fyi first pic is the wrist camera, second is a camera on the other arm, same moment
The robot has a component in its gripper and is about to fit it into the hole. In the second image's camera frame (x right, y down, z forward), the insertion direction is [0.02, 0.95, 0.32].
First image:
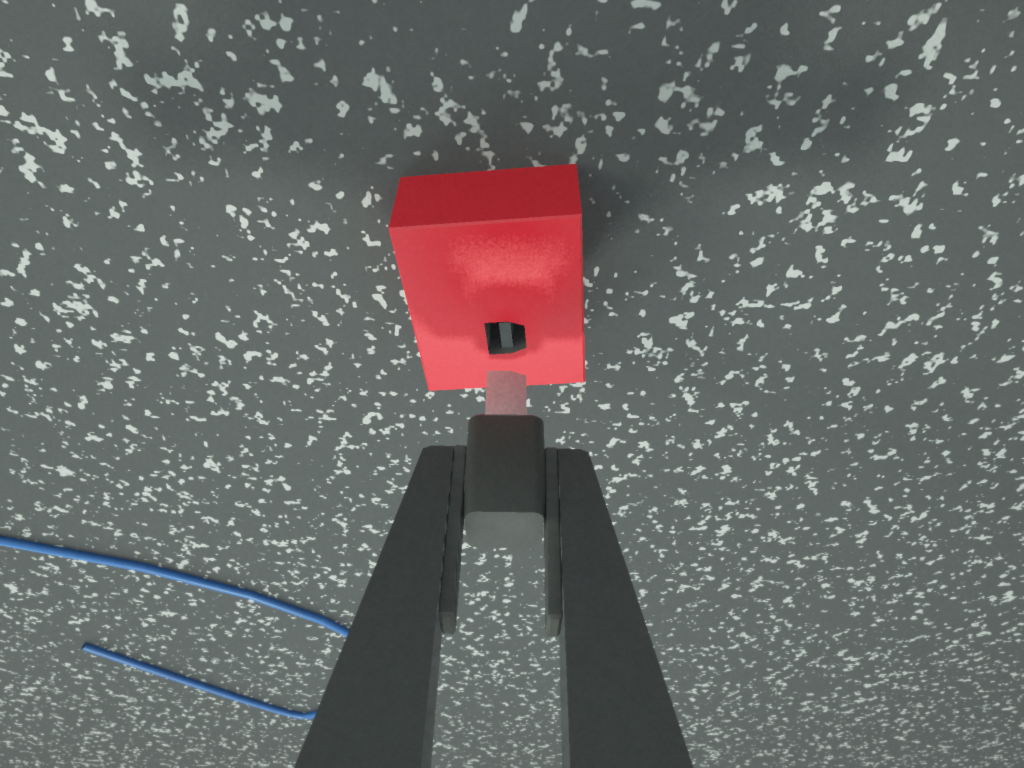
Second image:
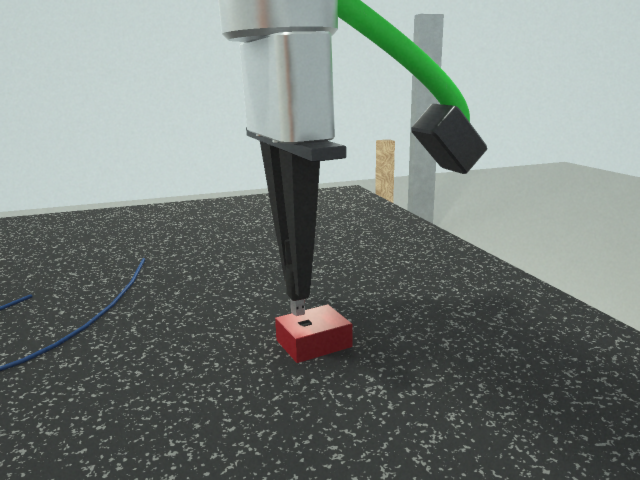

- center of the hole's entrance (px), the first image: (506, 338)
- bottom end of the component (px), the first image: (506, 384)
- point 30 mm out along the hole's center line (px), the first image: (503, 461)
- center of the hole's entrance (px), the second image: (305, 323)
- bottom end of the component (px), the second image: (298, 313)
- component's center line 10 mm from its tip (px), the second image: (297, 298)
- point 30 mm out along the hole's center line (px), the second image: (304, 280)
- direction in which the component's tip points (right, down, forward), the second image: [0.04, 0.94, 0.33]
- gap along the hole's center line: 8.2 mm
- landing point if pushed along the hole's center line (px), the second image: (299, 324)
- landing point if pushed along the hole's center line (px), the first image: (507, 354)
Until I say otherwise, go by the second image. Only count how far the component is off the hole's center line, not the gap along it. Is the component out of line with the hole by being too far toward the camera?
Yes
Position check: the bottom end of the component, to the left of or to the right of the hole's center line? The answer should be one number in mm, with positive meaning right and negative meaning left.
-4.1
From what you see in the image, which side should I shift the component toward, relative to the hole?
The right
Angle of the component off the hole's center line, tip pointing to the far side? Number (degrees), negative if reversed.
1
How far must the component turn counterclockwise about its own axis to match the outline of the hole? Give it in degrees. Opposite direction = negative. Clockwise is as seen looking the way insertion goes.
6
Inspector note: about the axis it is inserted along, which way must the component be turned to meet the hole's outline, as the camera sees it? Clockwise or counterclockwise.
counterclockwise
